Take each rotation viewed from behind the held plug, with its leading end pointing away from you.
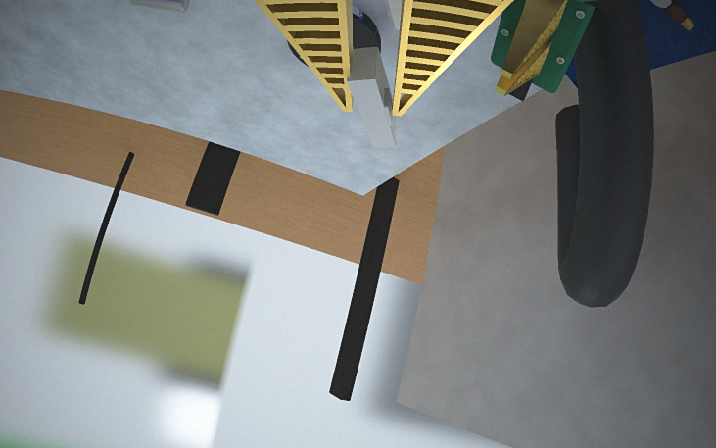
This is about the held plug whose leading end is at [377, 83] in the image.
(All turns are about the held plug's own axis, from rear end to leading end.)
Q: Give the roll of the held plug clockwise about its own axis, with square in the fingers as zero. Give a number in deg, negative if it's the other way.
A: -13
